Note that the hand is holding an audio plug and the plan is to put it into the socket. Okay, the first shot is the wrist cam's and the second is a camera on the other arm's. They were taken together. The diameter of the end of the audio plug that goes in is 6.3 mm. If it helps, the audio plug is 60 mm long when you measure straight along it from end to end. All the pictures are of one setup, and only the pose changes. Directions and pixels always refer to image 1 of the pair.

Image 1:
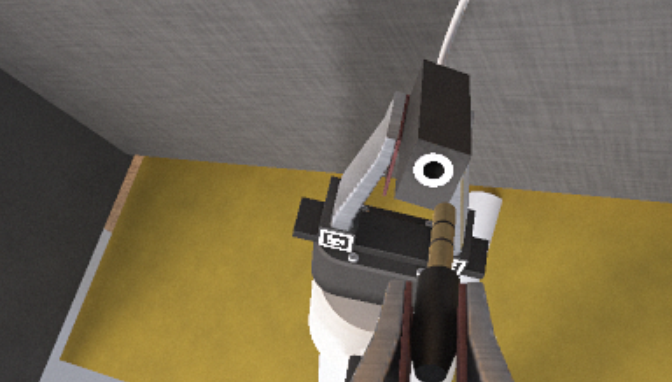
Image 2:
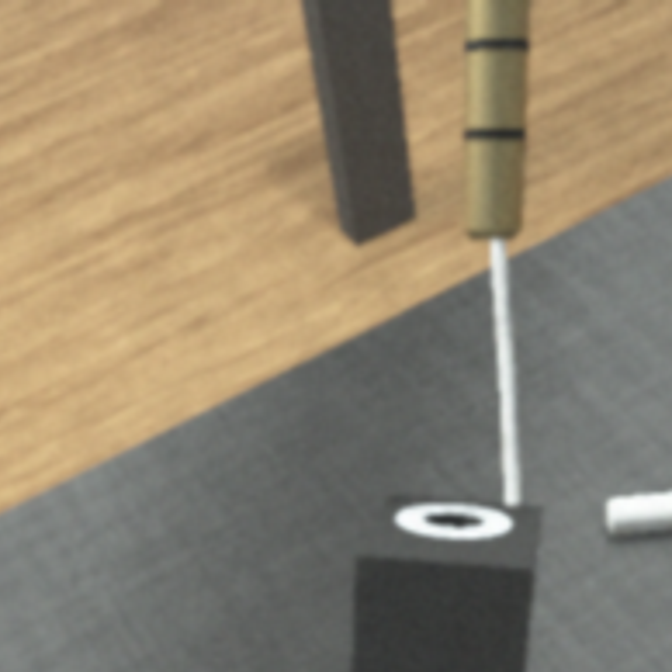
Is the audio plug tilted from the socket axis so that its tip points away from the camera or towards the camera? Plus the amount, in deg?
Away, 2 deg
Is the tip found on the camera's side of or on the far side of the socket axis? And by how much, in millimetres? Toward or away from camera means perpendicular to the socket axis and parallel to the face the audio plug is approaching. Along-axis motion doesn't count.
Camera's side, 6.3 mm
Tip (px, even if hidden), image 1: (445, 209)
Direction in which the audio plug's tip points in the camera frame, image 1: [0.09, -0.72, 0.69]

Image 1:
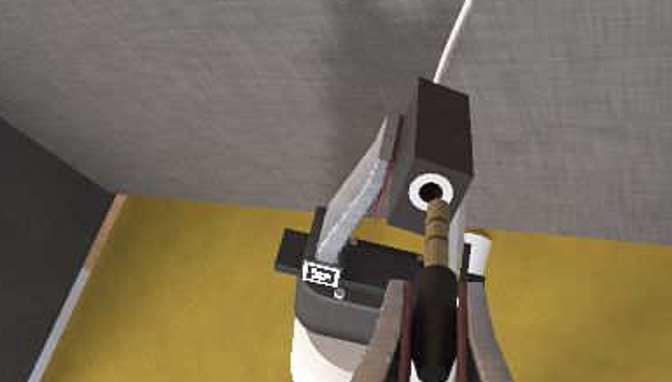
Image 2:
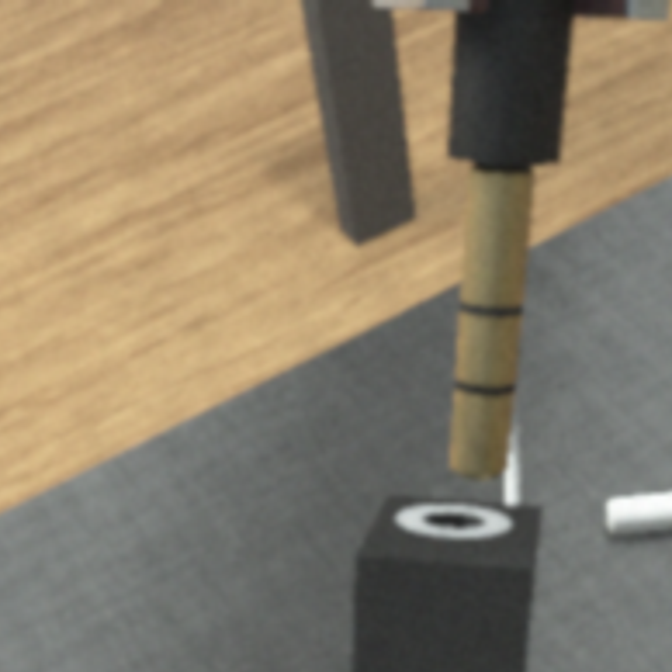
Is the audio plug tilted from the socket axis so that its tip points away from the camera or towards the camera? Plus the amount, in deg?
Towards, 4 deg
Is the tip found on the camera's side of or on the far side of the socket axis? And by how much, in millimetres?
Far side, 0.9 mm
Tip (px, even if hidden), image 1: (438, 205)
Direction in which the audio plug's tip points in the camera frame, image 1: [0.05, -0.74, 0.67]

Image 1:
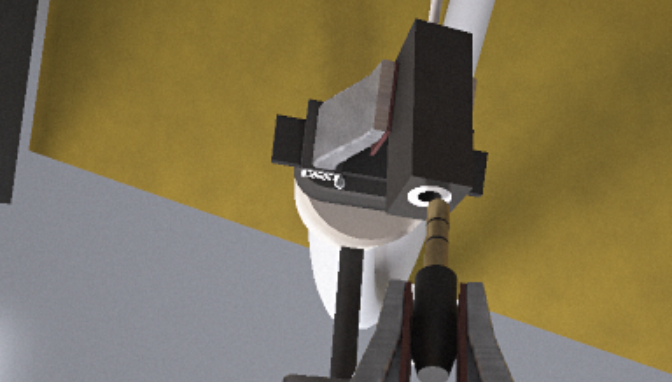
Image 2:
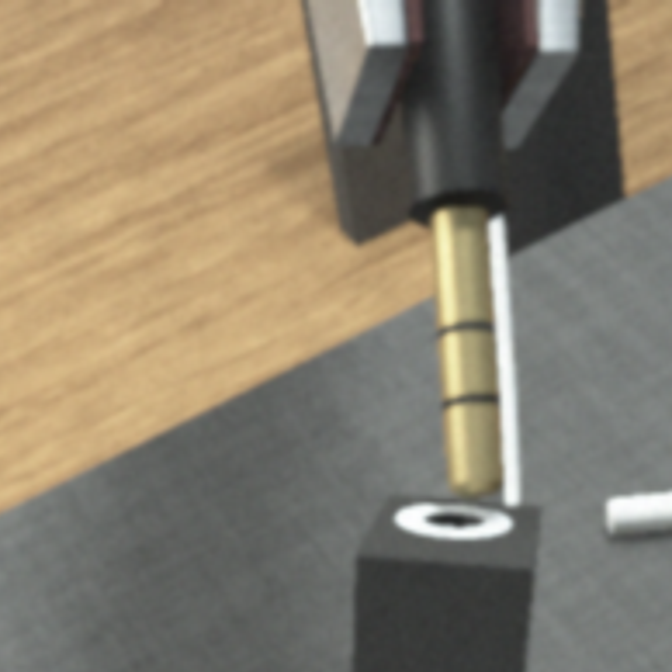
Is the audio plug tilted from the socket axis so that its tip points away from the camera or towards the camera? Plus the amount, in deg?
Away, 25 deg
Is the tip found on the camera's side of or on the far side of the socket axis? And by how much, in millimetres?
0.0 mm
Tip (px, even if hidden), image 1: (438, 205)
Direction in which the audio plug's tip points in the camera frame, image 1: [0.05, -0.74, 0.67]

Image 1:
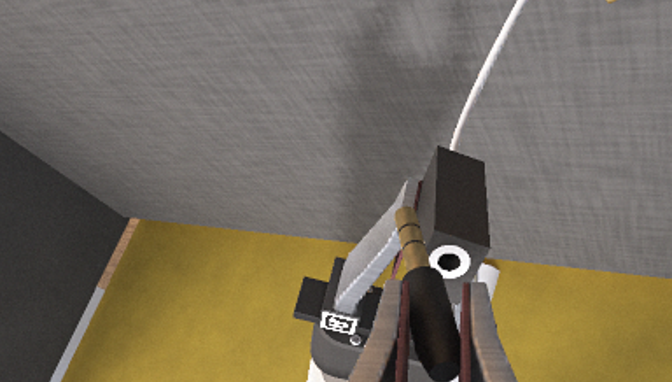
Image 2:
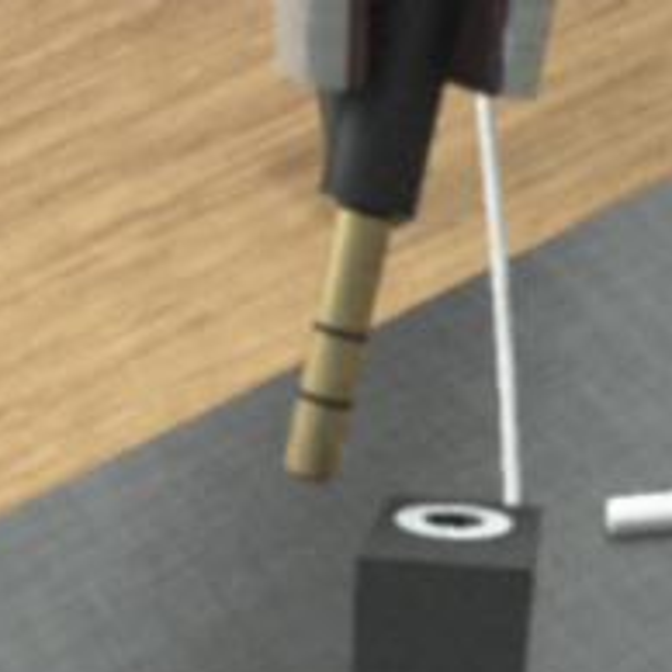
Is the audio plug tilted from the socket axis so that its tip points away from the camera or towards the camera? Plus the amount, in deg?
Towards, 2 deg
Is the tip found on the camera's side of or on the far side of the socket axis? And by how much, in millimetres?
Camera's side, 17.1 mm
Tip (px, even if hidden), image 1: (404, 213)
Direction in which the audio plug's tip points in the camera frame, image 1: [-0.15, -0.69, 0.70]
